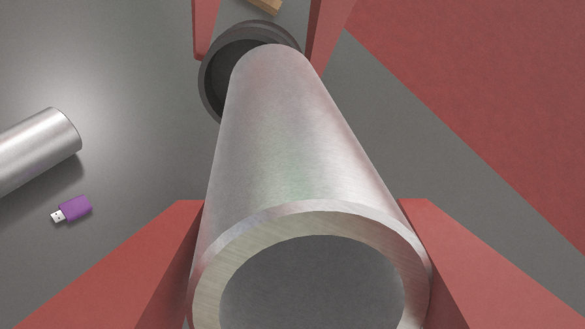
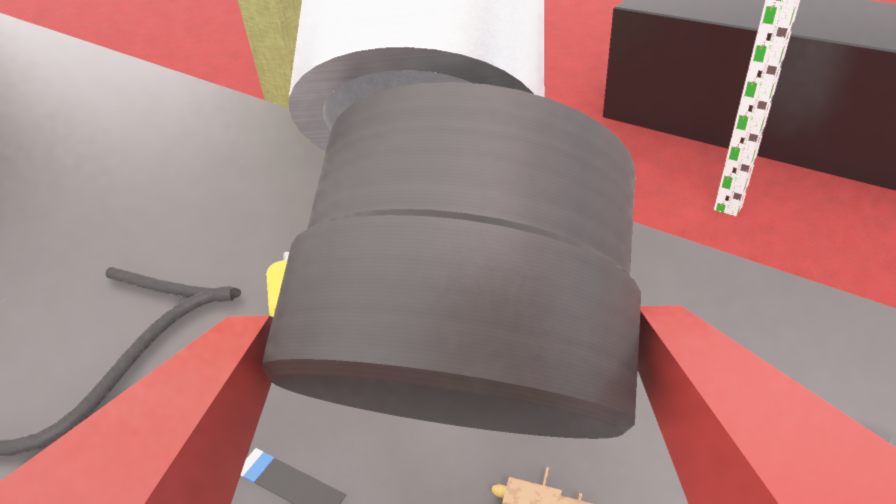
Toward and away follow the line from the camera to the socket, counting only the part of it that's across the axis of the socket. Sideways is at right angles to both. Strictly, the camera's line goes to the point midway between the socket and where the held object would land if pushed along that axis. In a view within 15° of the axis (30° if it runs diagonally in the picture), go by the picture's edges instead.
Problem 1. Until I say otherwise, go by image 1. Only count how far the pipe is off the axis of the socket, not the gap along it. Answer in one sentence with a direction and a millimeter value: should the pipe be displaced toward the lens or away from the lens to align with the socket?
It should be displaced 3.7 mm away from the lens.

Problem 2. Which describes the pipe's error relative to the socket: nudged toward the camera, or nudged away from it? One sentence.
It's nudged toward the camera.

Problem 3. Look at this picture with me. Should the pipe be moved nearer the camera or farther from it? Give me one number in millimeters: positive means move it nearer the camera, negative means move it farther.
-3.7 mm

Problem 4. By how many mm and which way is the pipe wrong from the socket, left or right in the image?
9.6 mm right

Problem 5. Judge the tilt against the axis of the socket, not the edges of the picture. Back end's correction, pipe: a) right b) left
b
